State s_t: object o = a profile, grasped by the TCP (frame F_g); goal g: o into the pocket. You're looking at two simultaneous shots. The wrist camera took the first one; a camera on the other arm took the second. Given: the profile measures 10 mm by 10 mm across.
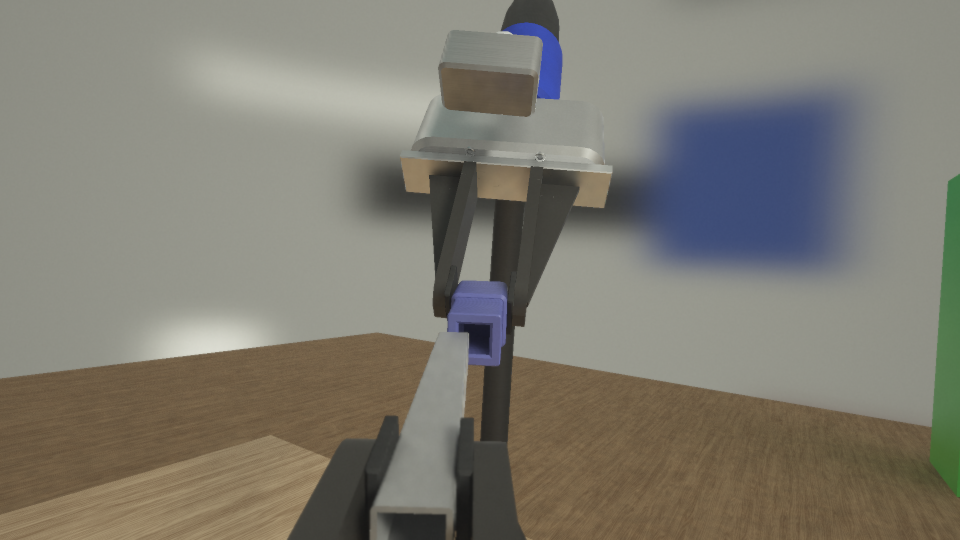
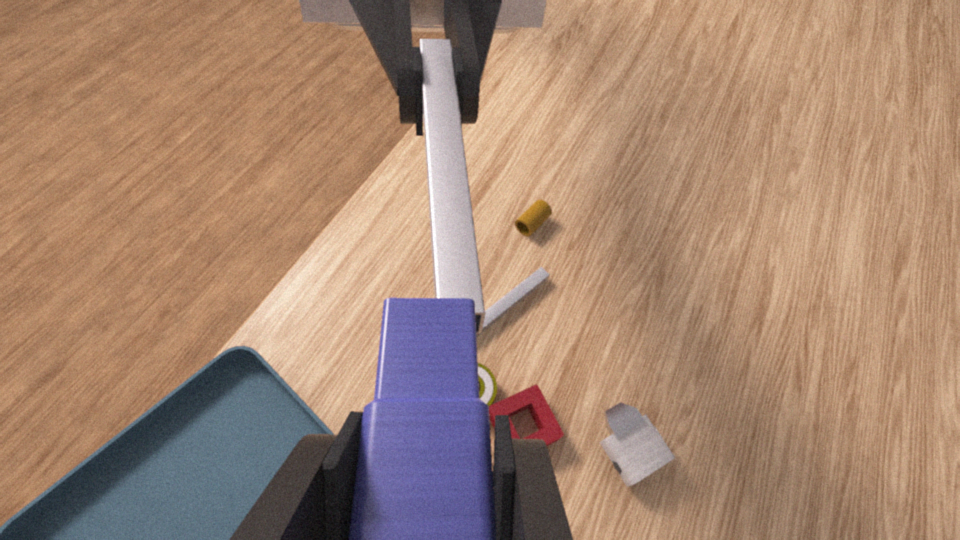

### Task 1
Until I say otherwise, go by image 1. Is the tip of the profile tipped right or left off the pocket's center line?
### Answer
left

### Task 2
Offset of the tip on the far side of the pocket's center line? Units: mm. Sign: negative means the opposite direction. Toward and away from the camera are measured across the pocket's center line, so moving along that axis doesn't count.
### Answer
4.0

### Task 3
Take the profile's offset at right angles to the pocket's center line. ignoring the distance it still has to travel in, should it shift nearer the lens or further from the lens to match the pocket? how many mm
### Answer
nearer the lens, 4.0 mm

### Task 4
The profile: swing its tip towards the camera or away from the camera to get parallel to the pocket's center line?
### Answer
towards

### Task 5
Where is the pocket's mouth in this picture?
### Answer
x=473, y=340

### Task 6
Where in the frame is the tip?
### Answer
x=453, y=347

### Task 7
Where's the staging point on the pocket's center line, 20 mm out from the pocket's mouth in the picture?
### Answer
x=468, y=363

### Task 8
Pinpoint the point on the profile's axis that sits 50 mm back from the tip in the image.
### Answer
x=441, y=401

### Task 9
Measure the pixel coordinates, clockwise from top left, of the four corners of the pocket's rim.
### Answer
x=458, y=324, x=490, y=325, x=489, y=355, x=457, y=354

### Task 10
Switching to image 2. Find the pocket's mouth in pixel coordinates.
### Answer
x=429, y=322

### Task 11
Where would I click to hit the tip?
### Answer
x=460, y=324

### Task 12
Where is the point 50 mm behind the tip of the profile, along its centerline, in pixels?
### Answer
x=445, y=159

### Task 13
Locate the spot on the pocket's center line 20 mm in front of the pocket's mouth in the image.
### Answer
x=431, y=250

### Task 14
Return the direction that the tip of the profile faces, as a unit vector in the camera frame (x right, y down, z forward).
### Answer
[0.11, 0.83, -0.55]

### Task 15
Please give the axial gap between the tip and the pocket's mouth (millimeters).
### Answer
1.0 mm

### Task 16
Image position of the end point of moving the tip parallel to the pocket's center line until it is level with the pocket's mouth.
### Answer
x=460, y=328

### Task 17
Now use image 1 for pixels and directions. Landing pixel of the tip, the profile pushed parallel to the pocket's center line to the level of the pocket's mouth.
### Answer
x=453, y=346

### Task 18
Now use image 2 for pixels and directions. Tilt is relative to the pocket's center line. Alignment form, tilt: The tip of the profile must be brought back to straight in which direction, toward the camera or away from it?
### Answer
The tip must be brought back 6° toward the camera.
